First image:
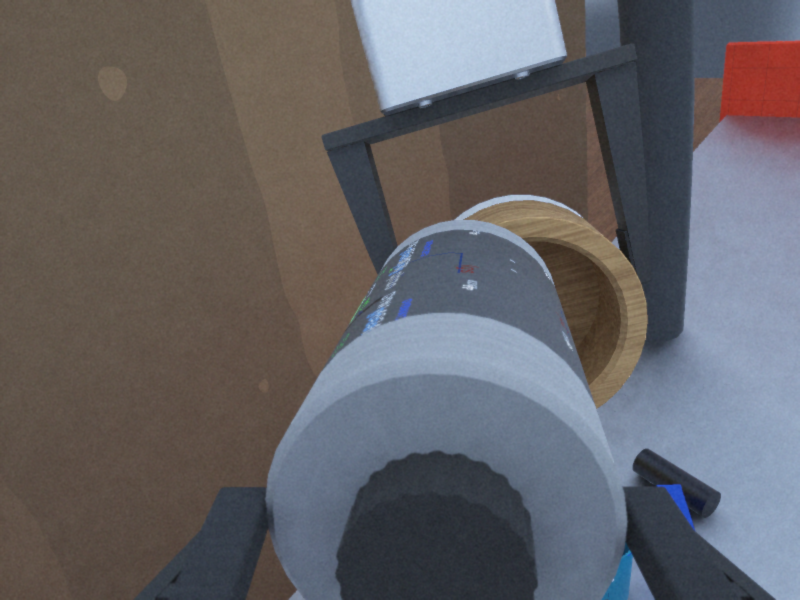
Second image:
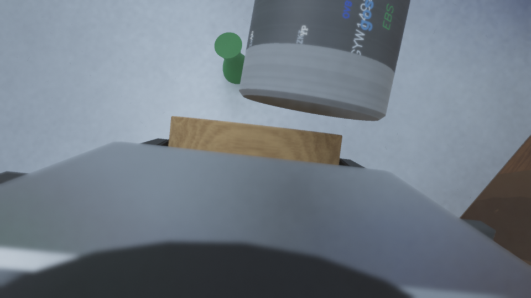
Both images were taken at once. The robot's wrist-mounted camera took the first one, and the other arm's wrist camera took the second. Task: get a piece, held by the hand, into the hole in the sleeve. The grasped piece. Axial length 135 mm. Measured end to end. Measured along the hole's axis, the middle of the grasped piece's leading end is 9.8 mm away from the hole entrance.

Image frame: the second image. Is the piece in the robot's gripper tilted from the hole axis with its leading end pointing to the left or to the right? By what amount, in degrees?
4 degrees left
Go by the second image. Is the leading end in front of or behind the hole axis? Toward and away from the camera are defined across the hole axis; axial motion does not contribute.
in front
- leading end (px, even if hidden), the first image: (463, 309)
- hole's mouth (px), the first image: (532, 329)
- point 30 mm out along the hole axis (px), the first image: (544, 361)
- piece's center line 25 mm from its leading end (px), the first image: (461, 334)
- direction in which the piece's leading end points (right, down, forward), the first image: [0.12, -0.32, 0.94]
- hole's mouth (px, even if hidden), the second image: (257, 125)
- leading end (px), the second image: (309, 108)
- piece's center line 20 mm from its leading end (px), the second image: (317, 63)
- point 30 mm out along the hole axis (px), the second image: (264, 64)
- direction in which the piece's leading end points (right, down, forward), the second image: [-0.18, 0.98, 0.08]
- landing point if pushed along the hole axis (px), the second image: (306, 131)
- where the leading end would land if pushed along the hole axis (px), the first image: (462, 300)
